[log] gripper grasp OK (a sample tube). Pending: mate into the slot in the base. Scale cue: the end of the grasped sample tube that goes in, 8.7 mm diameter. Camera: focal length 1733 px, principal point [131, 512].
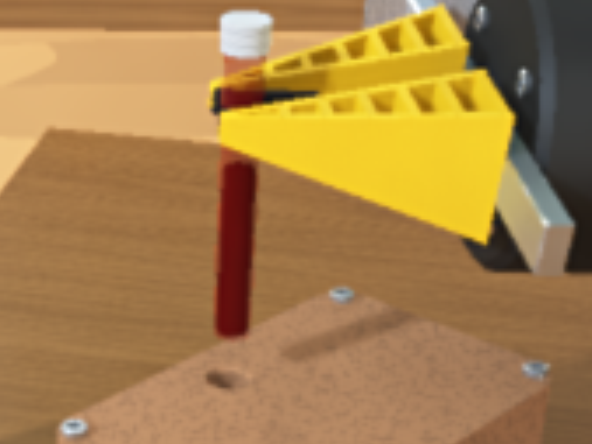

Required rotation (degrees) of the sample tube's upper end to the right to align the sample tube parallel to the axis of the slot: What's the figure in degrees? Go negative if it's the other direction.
0
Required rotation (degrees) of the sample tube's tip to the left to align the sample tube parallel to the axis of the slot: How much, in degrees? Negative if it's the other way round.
0
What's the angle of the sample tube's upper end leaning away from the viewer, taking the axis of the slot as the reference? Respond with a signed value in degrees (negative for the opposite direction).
0
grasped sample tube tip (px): [231, 334]
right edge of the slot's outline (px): [248, 378]
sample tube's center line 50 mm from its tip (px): [241, 124]
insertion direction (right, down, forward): [-0.01, 0.84, 0.54]
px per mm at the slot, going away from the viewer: 2.0
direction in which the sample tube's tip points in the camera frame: [-0.01, 0.84, 0.54]
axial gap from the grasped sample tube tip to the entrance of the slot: 11 mm
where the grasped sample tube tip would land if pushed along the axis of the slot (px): [229, 377]
